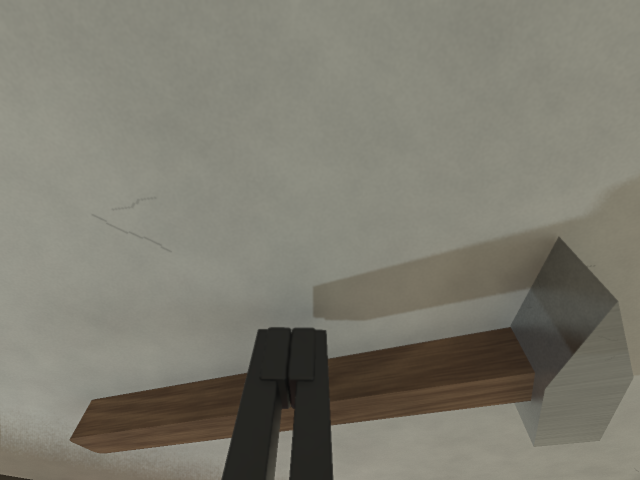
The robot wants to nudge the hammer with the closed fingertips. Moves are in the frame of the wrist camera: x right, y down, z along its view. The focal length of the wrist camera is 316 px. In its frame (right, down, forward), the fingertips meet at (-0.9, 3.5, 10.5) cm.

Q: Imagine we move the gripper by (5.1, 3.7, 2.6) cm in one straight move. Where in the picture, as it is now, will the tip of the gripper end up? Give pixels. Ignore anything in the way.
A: (420, 412)

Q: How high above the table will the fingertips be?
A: 1.4 cm

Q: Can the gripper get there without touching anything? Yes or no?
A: No
